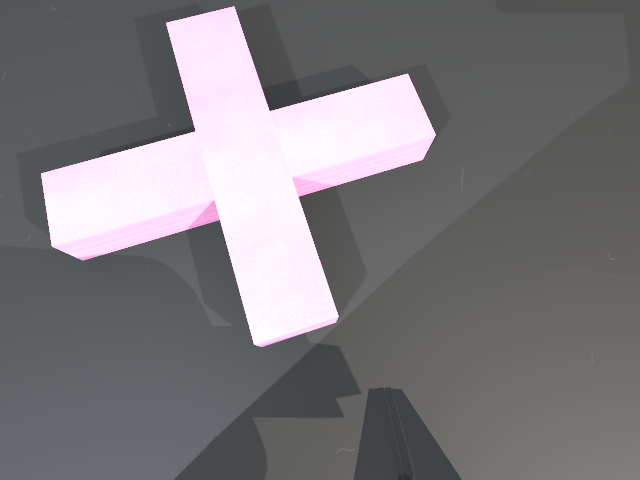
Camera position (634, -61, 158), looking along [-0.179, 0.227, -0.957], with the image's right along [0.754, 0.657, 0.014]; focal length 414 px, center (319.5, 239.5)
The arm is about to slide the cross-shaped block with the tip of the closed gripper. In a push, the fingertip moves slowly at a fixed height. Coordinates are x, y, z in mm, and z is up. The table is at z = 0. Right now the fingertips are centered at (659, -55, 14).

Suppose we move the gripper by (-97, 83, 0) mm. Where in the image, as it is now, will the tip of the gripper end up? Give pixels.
(324, 76)

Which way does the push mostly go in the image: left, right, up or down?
up

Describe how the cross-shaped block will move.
It slides, and turns counterclockwise by about 35° (seen from above).
